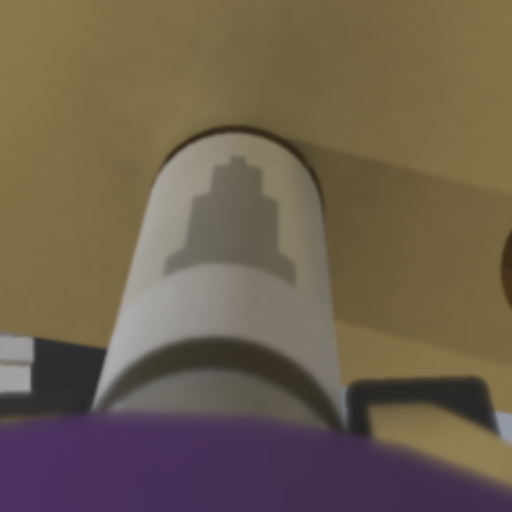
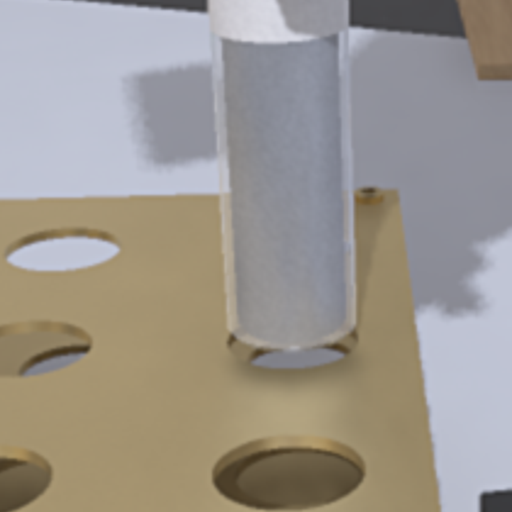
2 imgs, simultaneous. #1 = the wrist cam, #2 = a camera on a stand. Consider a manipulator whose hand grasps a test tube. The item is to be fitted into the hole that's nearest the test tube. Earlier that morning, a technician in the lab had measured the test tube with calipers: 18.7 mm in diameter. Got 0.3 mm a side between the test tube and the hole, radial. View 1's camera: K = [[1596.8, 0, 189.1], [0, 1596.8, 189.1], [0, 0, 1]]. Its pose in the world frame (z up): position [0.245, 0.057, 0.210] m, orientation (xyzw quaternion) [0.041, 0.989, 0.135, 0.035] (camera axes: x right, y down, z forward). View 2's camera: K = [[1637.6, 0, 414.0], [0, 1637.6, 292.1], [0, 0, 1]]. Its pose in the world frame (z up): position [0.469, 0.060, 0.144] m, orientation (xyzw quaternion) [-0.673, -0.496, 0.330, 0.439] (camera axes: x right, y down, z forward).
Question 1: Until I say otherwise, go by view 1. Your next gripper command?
It's lined up and straight, so slide it straight in.
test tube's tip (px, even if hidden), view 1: (234, 215)
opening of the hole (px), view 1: (236, 210)
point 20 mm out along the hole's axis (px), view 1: (229, 268)
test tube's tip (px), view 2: (292, 328)
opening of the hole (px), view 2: (293, 339)
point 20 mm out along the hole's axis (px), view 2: (287, 212)
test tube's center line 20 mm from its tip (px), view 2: (286, 199)
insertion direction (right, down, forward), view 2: [0.01, 0.92, 0.40]
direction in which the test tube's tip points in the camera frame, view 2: [0.01, 0.92, 0.39]
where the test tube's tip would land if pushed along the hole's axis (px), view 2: (293, 339)
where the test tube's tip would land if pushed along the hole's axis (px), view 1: (235, 210)
